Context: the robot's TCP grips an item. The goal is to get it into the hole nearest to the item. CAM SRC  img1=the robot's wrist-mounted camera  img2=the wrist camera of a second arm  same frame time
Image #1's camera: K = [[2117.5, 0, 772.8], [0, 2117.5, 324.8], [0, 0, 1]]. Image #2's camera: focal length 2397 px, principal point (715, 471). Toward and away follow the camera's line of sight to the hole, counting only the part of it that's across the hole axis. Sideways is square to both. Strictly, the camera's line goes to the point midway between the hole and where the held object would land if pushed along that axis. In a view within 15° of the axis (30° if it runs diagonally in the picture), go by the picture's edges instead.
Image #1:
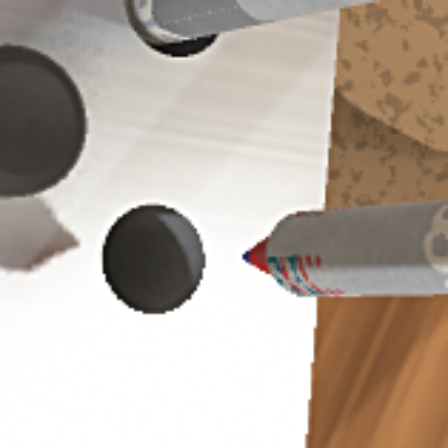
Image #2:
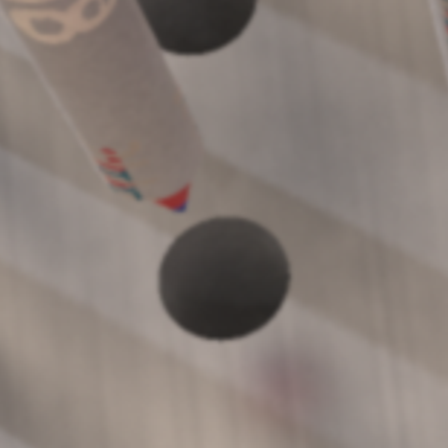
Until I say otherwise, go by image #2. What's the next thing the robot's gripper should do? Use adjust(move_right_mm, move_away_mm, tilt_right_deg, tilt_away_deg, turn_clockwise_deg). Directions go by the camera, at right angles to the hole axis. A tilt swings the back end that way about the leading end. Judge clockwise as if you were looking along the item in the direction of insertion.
adjust(0.2, 0.7, 0, 0, 0)
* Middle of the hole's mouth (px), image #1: (154, 259)
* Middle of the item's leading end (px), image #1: (245, 257)
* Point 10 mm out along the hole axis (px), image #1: (202, 257)
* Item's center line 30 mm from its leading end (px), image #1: (424, 248)
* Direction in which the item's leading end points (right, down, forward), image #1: [-0.67, 0.00, 0.74]
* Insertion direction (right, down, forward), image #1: [-0.67, -0.01, 0.74]
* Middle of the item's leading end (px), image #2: (180, 208)
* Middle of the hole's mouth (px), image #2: (224, 278)
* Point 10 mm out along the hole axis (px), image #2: (199, 234)
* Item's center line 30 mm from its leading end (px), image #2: (82, 29)
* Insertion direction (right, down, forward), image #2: [0.00, 0.26, 0.96]
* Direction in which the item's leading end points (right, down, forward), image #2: [-0.01, 0.27, 0.96]
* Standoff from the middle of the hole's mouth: 17 mm
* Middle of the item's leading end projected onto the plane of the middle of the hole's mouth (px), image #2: (225, 286)
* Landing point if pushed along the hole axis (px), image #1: (161, 260)
